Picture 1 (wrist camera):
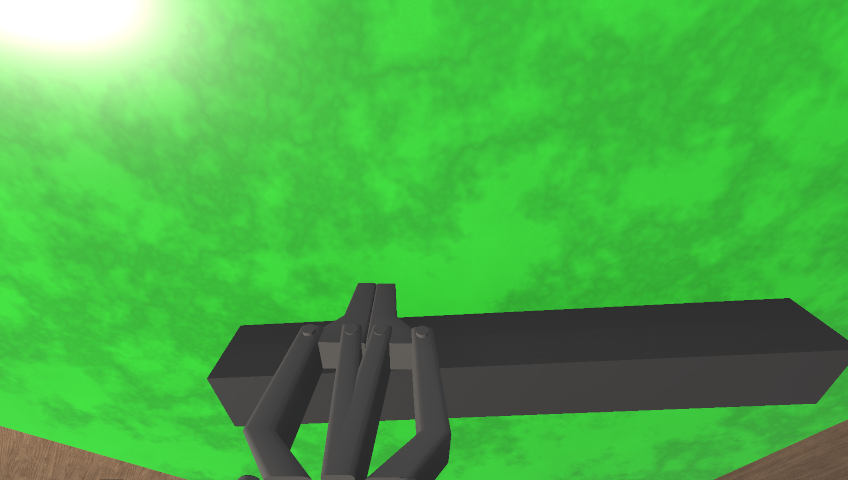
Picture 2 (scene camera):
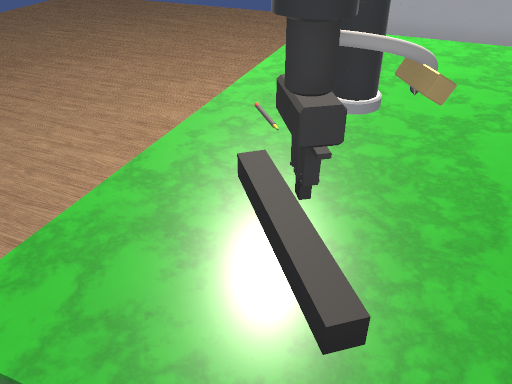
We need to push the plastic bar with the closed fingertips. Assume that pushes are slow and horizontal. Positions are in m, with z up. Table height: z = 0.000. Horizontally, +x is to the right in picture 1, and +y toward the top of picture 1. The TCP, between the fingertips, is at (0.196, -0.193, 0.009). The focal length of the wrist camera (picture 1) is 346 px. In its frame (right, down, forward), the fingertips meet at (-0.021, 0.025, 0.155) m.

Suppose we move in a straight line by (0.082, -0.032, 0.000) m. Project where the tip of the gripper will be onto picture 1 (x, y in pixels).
(547, 346)

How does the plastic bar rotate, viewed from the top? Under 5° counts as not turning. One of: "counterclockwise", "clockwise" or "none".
none

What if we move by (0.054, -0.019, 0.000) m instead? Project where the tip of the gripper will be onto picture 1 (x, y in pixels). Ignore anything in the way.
(493, 327)

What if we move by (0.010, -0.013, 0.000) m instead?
(399, 317)
